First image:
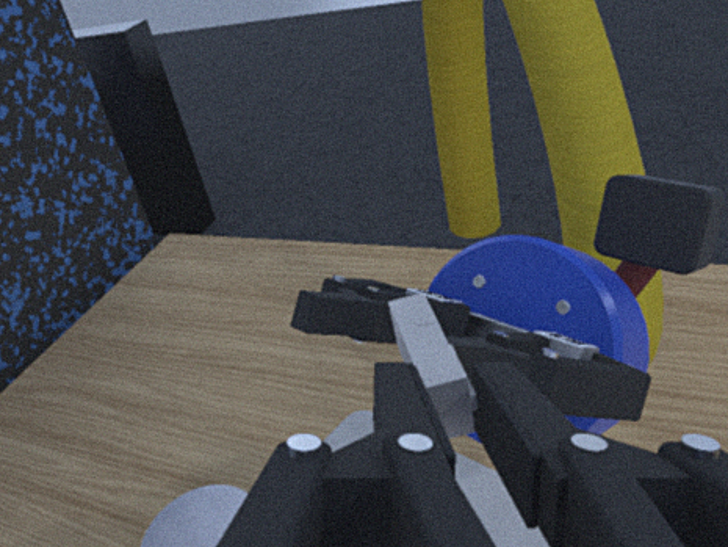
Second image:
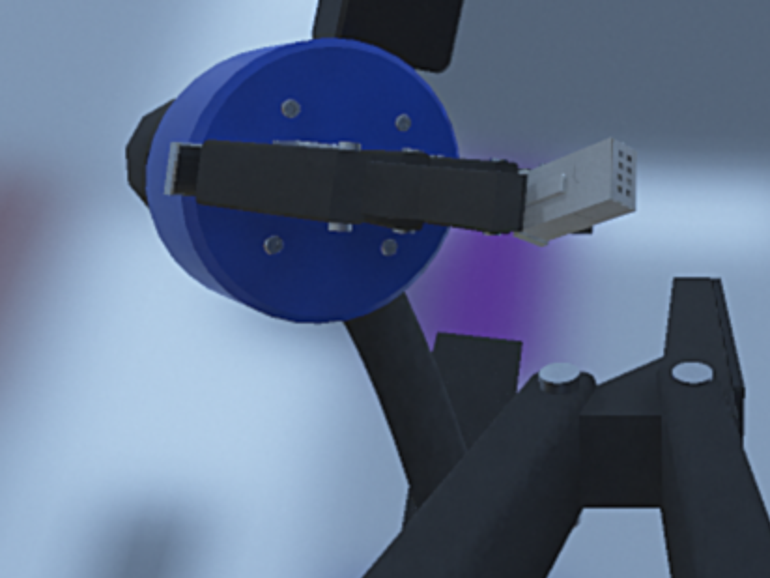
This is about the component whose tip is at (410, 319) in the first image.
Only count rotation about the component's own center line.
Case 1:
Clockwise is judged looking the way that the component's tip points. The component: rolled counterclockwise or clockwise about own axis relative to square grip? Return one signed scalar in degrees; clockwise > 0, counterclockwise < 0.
-14
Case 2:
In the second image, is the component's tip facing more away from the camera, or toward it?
toward
